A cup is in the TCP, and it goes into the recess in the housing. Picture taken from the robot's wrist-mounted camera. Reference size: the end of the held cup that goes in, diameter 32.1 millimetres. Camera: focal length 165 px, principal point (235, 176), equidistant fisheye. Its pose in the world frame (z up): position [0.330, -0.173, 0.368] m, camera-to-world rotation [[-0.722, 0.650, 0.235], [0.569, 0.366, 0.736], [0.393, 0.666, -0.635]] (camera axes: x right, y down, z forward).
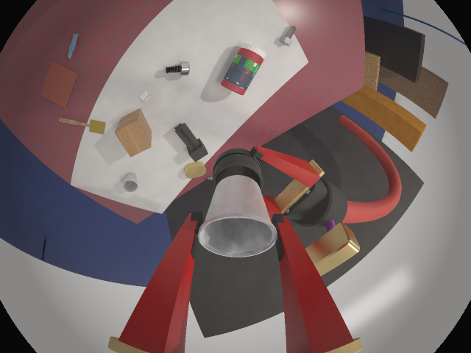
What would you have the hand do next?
Swing the cup's tail end 5° closer to the camera, pivoting on its leading end. Move the cup 3 mm farther from the camera. Then guide it straight in.
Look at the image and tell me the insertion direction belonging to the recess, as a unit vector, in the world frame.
[-0.16, 0.43, -0.89]
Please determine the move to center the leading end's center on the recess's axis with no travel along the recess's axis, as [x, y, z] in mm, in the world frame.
[2.2, 2.3, 0.7]
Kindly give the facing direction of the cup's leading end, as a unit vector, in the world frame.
[-0.22, 0.37, -0.90]
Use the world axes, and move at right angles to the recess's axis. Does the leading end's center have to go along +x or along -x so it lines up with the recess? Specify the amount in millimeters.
+x, 2 mm
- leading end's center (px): (237, 193)
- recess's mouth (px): (237, 186)
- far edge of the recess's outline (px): (237, 203)
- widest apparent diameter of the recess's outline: 47 px
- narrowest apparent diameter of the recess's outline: 38 px
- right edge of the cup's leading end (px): (260, 193)
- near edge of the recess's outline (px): (237, 165)
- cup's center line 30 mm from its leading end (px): (237, 227)
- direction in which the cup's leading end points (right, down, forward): [0.01, -0.60, 0.80]
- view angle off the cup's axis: 43°
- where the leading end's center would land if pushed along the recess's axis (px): (237, 182)
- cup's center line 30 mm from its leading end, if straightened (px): (237, 225)
